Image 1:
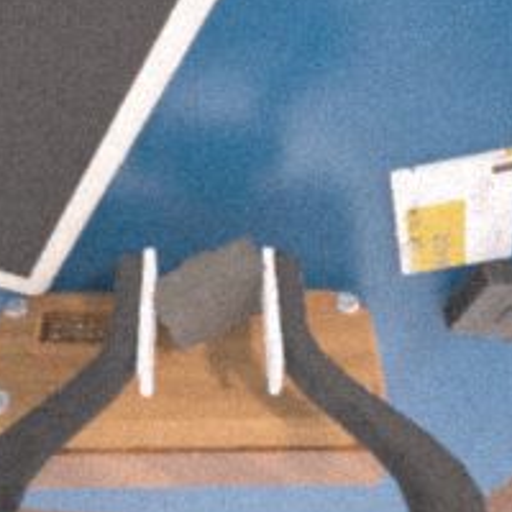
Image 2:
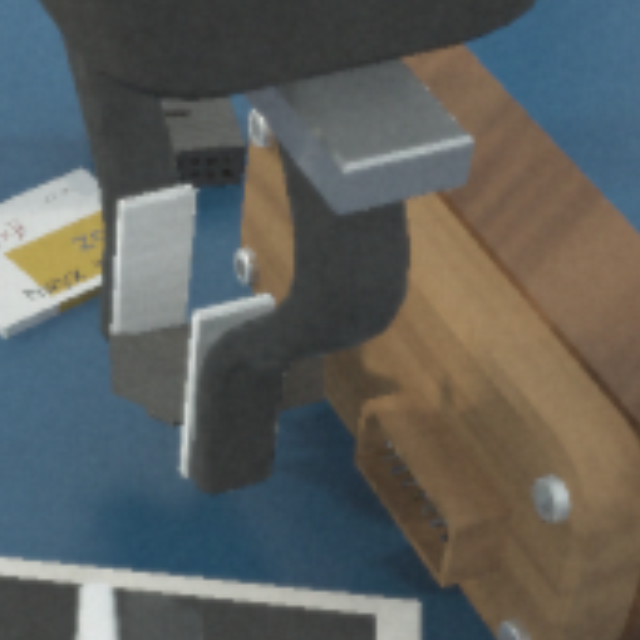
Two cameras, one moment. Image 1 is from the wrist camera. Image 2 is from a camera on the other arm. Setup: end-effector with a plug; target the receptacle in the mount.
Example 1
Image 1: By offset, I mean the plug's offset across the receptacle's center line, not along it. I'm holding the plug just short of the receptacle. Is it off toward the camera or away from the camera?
It's off toward the camera.
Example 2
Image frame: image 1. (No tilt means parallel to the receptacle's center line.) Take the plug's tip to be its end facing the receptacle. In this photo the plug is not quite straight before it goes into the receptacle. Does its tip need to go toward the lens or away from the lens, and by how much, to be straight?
Toward the lens, 8°
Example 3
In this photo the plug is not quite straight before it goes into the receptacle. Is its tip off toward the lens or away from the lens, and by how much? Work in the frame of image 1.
Away from the lens, 8°
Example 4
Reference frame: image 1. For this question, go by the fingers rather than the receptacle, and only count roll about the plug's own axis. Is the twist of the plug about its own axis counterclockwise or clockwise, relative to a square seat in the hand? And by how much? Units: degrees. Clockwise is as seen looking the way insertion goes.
25° counterclockwise
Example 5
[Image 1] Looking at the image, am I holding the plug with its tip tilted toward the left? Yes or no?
No
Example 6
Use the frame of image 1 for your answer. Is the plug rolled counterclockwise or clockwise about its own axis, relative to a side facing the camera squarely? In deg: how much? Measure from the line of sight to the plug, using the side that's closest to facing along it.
11° counterclockwise
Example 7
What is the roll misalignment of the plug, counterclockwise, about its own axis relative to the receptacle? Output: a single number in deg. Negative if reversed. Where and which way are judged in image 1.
24
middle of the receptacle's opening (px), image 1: [90, 326]
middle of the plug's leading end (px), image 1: [217, 317]
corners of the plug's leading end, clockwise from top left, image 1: [165, 325], [252, 282], [268, 310], [180, 354]
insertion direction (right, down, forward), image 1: [0.01, 0.67, 0.75]
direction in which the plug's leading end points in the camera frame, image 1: [0.14, 0.53, 0.84]
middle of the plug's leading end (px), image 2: [276, 356]
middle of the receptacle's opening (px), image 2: [402, 492]
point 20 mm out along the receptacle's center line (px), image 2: [252, 532]
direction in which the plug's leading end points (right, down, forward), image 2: [0.89, -0.21, 0.40]
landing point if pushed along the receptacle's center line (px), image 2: [305, 349]
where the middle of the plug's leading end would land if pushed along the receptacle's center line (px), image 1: [217, 328]
